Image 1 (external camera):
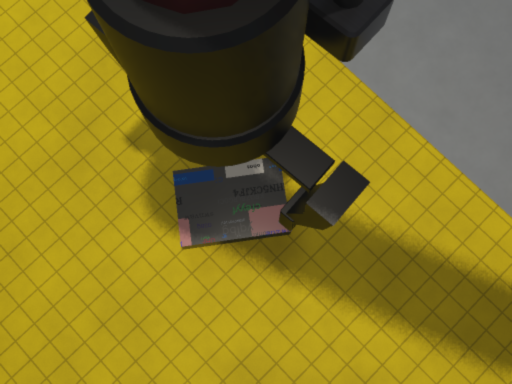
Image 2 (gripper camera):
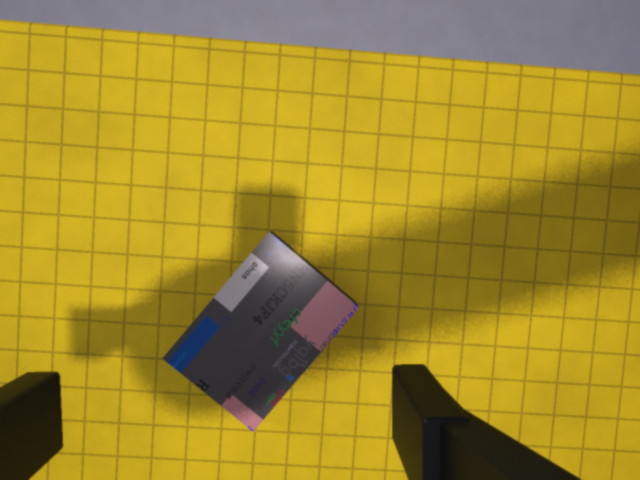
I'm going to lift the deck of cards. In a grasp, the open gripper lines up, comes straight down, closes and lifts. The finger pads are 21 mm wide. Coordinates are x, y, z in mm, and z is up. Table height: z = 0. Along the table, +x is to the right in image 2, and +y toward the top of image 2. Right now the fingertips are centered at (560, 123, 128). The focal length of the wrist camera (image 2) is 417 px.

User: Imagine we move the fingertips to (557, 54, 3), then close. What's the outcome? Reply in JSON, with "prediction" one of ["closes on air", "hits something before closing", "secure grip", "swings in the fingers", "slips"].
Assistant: {"prediction": "slips"}

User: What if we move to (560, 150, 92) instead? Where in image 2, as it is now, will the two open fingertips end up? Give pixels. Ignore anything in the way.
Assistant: (115, 297) and (373, 293)

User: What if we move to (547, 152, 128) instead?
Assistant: (17, 314) and (352, 309)

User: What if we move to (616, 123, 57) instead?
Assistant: (271, 339) and (478, 336)
